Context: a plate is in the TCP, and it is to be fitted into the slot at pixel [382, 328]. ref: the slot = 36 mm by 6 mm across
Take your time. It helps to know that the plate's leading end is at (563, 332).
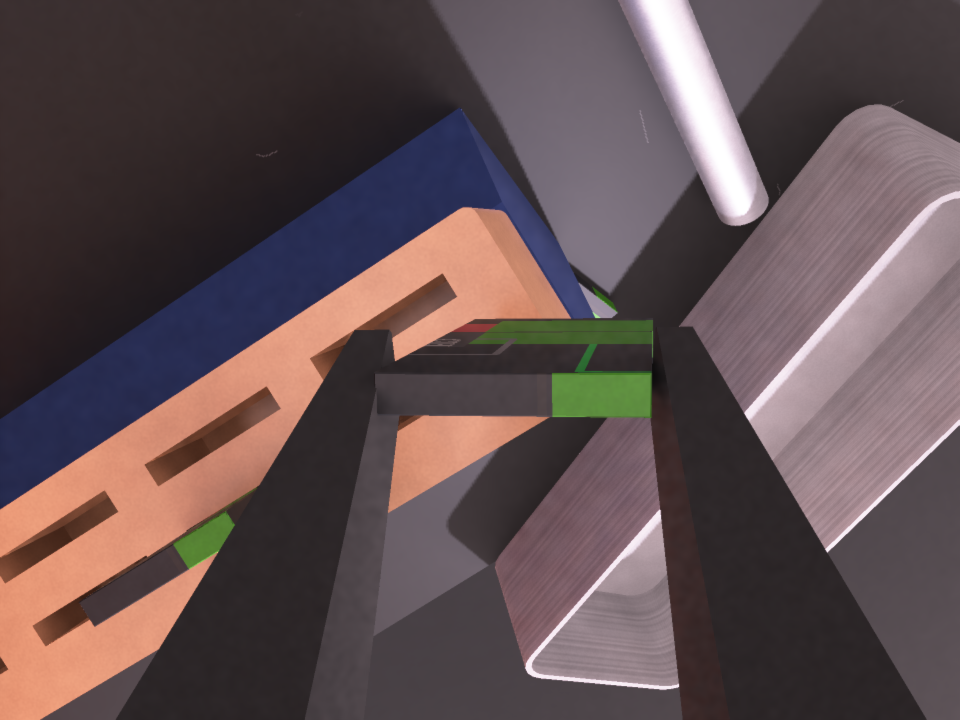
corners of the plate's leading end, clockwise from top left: (475, 318), (653, 317), (653, 346), (476, 346)
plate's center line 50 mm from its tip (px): (535, 364)
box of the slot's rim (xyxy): [309, 273, 457, 381]
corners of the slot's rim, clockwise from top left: (309, 358), (442, 273), (457, 296), (324, 381)
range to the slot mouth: 23.3 cm
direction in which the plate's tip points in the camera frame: [0.16, -0.13, 0.98]
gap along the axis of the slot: 14 mm
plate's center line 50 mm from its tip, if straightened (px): (535, 364)
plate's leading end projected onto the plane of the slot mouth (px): (568, 325)
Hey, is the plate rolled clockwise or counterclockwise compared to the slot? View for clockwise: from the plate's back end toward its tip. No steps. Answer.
clockwise
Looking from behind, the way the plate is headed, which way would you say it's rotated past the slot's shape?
Clockwise.
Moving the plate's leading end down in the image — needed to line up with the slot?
yes
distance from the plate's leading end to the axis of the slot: 41 mm
